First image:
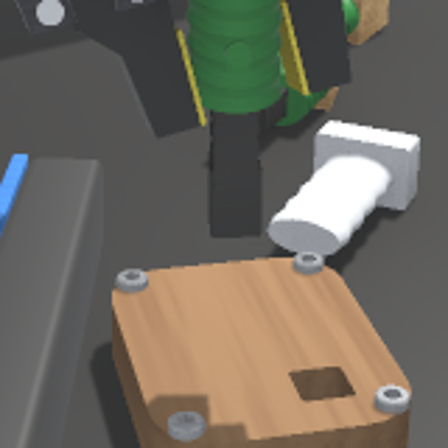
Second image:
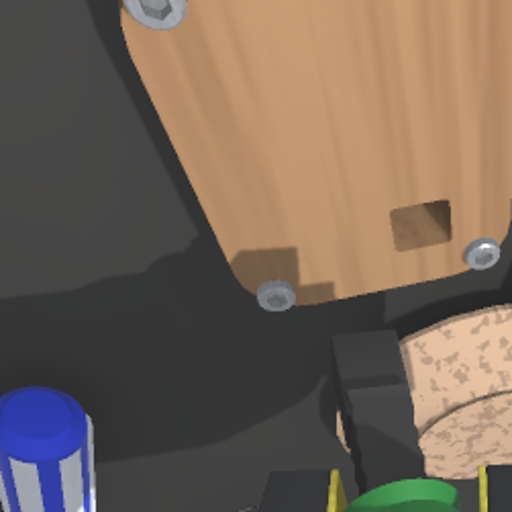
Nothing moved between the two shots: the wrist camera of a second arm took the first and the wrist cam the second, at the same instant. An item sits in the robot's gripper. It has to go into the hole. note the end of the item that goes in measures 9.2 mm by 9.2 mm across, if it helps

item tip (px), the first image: (234, 226)
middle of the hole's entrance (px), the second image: (421, 226)

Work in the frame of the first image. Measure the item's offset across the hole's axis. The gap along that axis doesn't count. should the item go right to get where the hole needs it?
yes

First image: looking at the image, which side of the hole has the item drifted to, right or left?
left
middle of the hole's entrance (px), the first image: (321, 383)

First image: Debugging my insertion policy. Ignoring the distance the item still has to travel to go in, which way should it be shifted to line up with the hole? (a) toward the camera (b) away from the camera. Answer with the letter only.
a

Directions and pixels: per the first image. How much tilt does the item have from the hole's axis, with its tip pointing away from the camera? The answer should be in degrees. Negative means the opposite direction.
0
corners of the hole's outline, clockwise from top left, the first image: (287, 371), (339, 365), (357, 395), (302, 402)
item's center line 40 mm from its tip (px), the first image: (234, 21)
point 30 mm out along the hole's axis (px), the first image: (328, 240)
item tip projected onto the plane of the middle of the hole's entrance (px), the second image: (325, 198)

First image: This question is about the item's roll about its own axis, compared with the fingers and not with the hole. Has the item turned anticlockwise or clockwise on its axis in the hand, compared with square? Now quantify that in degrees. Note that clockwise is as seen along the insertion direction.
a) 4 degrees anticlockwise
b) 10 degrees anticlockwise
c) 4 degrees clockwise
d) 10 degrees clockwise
d
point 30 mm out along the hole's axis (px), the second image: (464, 370)
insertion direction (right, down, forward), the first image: [-0.03, 0.94, 0.34]
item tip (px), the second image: (362, 350)

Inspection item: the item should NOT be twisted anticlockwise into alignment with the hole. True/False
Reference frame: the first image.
False

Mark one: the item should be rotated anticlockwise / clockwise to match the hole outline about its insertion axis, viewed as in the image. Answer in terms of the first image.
anticlockwise
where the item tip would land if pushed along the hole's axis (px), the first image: (231, 363)

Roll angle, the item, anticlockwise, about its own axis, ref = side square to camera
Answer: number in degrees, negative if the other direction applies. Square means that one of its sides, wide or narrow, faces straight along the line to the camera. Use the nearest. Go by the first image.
4

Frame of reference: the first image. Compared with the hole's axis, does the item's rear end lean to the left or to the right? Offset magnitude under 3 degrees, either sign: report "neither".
neither
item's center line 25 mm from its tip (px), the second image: (396, 503)
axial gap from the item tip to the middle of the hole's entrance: 29 mm
